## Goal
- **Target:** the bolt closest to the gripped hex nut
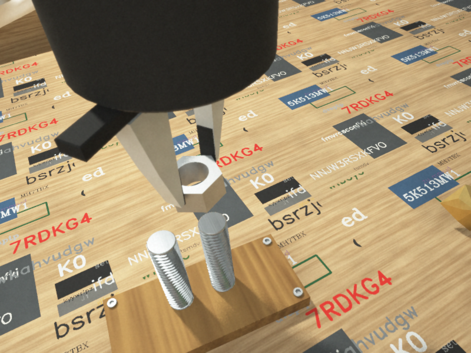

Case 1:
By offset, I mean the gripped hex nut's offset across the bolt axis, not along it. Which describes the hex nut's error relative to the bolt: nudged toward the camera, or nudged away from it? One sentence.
It's nudged away from the camera.
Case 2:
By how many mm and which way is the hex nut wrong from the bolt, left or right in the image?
4 mm left
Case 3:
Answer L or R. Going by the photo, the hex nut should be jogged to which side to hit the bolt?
R
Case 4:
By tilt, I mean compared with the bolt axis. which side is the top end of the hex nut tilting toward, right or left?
left
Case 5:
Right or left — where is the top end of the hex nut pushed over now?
It is pushed over to the left.
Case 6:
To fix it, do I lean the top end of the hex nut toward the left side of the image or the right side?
Right side
